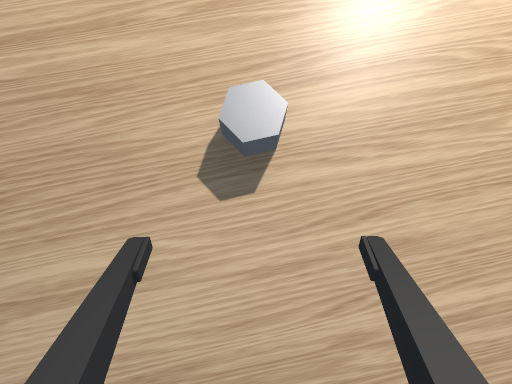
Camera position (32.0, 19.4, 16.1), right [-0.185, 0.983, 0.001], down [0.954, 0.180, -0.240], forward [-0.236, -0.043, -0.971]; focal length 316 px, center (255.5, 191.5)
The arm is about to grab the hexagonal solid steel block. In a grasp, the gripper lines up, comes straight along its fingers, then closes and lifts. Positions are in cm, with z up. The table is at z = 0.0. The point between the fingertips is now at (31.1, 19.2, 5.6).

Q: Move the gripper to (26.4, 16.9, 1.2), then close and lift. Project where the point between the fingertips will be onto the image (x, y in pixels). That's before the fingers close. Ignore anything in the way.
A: (227, 147)

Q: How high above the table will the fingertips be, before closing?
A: 1.2 cm

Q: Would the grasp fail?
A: Yes
